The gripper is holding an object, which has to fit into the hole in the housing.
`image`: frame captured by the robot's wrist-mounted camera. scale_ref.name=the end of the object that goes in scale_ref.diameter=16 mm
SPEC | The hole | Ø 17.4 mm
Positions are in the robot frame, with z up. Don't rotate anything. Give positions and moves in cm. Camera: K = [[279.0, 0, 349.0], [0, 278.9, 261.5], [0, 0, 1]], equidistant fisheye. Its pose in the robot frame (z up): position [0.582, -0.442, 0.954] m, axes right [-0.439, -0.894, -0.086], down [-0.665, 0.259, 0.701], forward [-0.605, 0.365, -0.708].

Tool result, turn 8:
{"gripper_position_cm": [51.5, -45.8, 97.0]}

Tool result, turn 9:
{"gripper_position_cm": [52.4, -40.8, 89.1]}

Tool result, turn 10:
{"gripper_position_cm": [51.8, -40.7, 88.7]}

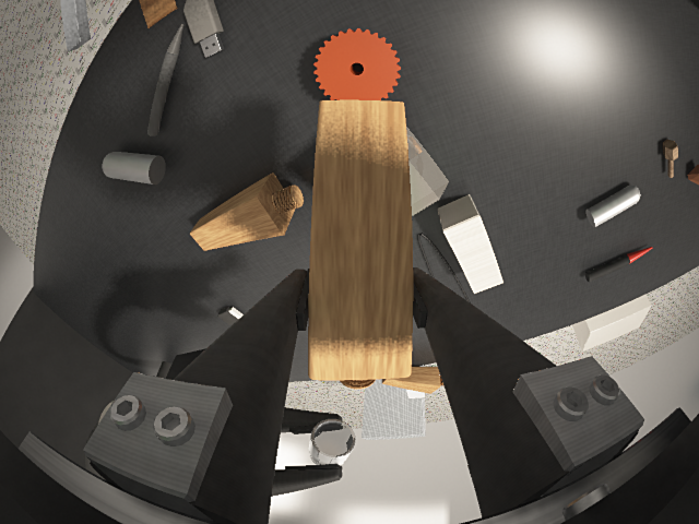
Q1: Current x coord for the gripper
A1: 51.8 cm
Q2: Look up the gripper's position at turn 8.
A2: [51.5, -45.8, 97.0]
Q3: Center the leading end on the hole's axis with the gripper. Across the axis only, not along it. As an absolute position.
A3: [52.4, -40.5, 90.5]
